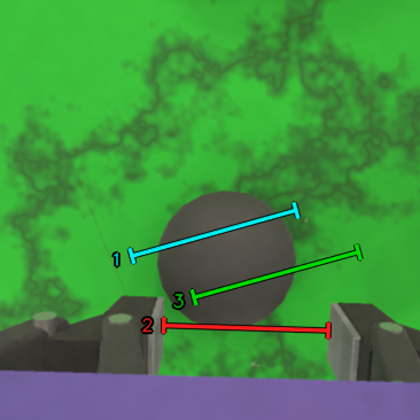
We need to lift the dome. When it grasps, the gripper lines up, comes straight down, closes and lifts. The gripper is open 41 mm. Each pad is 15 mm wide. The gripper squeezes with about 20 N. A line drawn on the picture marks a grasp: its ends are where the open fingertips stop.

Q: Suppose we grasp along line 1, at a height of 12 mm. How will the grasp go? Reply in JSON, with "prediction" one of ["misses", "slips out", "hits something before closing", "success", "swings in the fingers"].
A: {"prediction": "slips out"}
